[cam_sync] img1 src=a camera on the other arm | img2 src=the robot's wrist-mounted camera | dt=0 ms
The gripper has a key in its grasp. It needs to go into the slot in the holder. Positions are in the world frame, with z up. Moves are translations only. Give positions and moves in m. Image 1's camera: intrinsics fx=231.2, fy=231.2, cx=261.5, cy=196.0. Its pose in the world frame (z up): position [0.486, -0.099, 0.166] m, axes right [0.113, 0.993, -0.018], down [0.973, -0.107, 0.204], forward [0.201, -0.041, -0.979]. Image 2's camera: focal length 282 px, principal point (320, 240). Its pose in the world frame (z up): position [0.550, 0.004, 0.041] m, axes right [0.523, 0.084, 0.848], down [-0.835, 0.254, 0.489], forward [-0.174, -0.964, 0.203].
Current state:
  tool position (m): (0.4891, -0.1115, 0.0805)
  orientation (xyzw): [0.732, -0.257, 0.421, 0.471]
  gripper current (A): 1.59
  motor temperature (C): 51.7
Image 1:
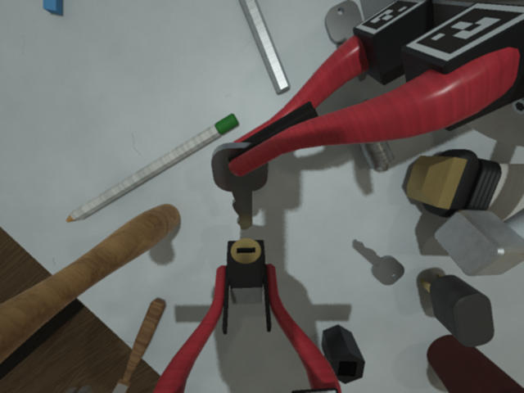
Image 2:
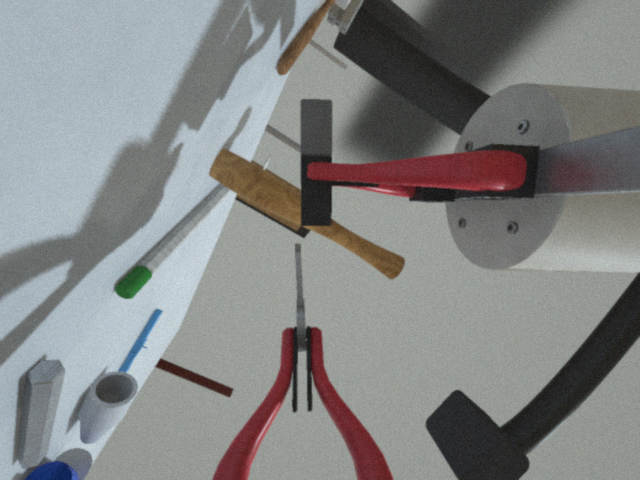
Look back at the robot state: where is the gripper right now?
(0.4891, -0.1115, 0.0805)

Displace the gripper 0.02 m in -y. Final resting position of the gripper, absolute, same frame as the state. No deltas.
(0.4891, -0.1315, 0.0805)
